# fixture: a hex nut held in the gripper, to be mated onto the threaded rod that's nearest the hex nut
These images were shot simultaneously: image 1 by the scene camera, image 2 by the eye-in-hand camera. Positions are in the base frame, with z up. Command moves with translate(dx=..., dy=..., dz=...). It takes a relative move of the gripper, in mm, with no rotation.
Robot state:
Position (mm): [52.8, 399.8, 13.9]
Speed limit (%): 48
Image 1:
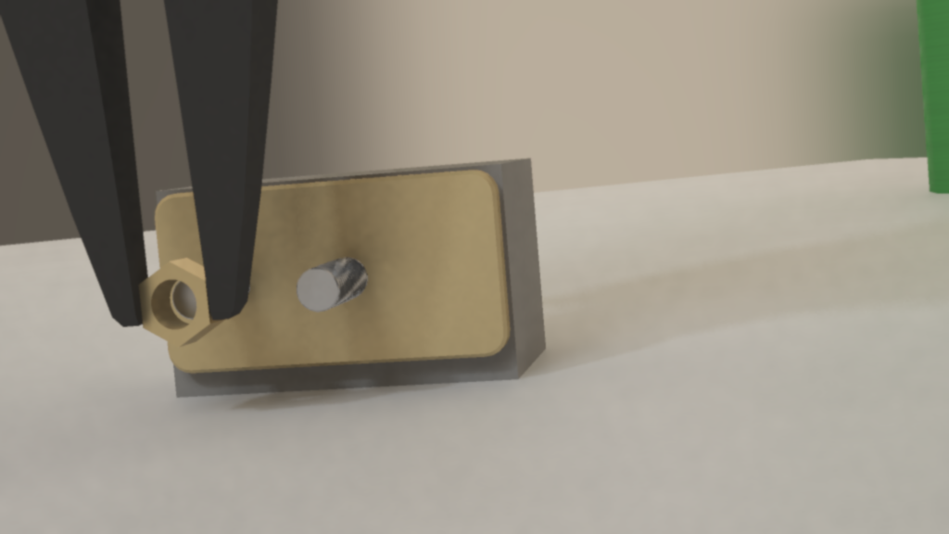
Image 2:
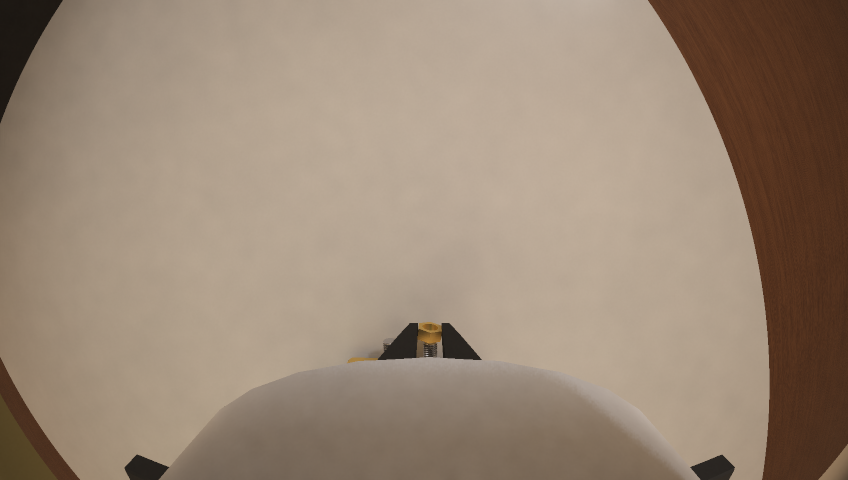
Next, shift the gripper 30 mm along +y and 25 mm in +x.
translate(dx=25.0, dy=30.0, dz=0.0)
